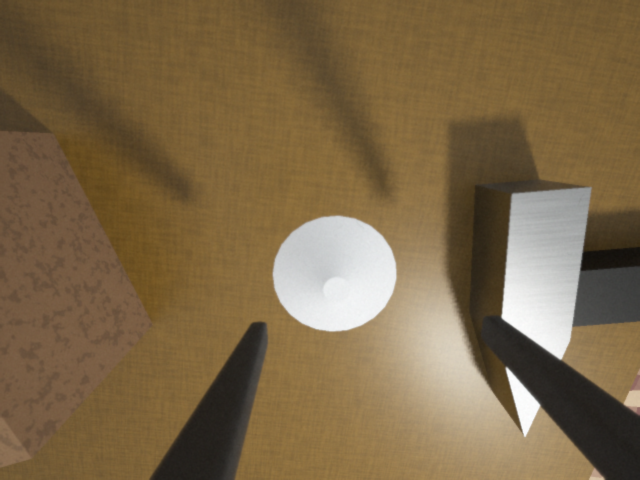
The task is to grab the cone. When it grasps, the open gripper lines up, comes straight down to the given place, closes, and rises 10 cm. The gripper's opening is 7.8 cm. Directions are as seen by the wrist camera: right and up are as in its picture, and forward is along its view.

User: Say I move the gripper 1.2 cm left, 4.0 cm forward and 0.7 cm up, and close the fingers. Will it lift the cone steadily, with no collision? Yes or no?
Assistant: No

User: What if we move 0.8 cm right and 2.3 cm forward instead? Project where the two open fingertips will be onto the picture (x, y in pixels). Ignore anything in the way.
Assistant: [293, 318] and [473, 313]

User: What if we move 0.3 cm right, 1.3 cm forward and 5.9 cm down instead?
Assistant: [279, 470] and [472, 464]

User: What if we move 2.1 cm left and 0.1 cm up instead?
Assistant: [209, 329] and [423, 324]

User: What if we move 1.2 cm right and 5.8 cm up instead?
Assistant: [301, 173] and [515, 168]

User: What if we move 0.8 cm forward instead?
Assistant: [270, 326] and [471, 321]

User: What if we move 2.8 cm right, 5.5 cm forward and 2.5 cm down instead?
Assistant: [337, 350] and [484, 346]

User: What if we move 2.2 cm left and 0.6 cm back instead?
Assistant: [200, 337] and [426, 331]
